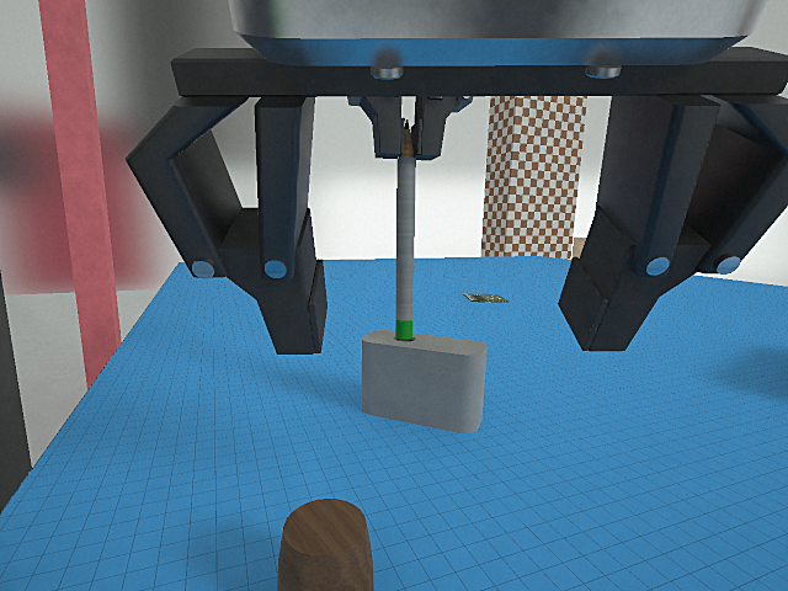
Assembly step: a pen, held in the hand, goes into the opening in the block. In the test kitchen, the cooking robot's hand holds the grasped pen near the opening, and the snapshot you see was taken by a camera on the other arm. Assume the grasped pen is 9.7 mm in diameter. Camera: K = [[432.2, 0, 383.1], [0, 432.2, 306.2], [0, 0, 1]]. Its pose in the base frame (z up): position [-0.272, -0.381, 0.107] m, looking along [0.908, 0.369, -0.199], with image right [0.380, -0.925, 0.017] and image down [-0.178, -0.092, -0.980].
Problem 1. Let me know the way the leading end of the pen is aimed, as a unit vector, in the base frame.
[0.01, -0.01, -1.00]

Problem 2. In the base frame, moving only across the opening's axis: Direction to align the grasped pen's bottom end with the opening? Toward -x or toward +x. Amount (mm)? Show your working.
Move to the right ≈ 0.4 mm, along [0.33, -0.94, 0.00]
Move further from the camera ≈ 0.9 mm, along [0.94, 0.33, 0.00]
x: 0.4 × 0.33 + 0.9 × 0.94 = 1.0 mm
So: +x, 1.0 mm

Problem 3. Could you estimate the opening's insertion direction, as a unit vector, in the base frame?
[0.00, 0.00, -1.00]

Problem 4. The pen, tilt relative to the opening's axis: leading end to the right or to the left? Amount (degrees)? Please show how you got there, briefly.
Leading end at (404, 338)
50 mm back along its center line: (405, 247)
If it were straight, that would be at (406, 247)
The difference has a component of 1.3 px to the left
At about 1.89 px/mm, that's 1.3 / 1.89 = 0.7 mm
Its back end leans asin(0.7 / 50) = 1° that way, so its leading end points to the right
So: right, 1 degree
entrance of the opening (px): (404, 338)
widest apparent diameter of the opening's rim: 18 px
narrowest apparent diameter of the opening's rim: 5 px
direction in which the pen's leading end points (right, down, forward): [0.00, 0.98, 0.20]
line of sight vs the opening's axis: 74 degrees
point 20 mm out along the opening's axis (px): (405, 303)
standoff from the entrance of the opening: 0.2 mm
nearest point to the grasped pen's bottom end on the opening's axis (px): (404, 338)
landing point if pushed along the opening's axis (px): (404, 338)
